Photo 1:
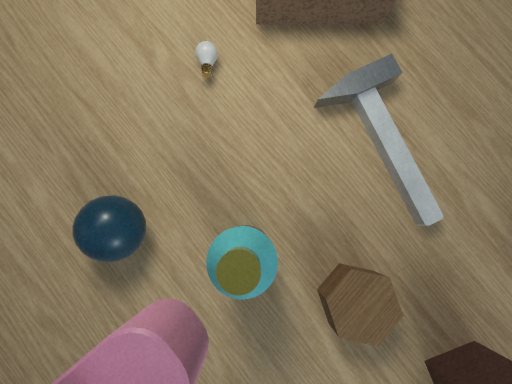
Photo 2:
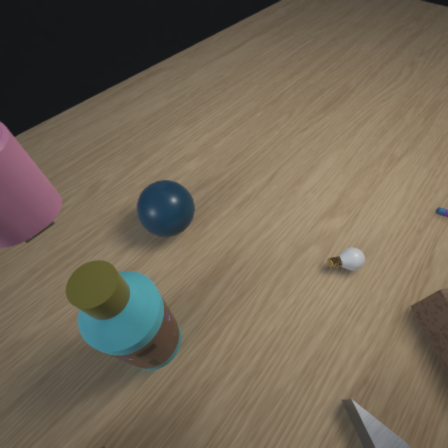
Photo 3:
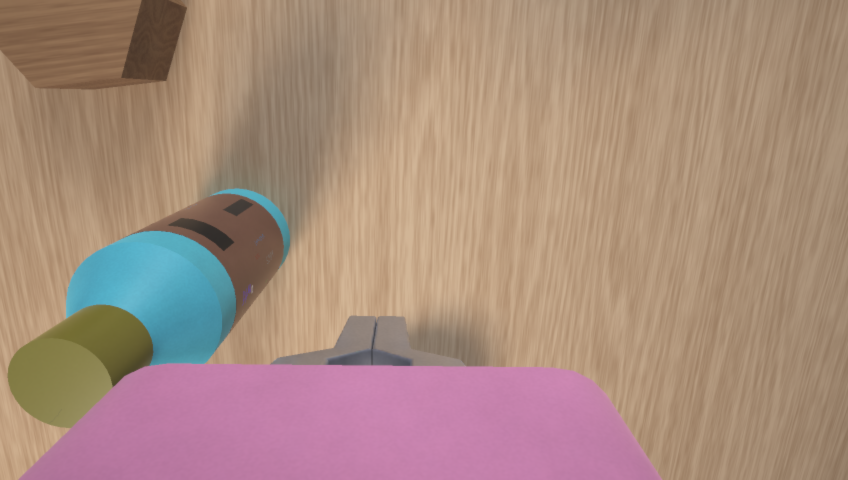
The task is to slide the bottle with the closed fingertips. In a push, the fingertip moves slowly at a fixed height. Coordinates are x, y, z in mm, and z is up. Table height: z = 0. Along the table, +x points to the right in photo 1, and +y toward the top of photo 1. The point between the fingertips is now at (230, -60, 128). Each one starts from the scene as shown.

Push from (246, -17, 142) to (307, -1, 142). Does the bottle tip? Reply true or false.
true

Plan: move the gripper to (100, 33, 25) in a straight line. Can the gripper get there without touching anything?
No.
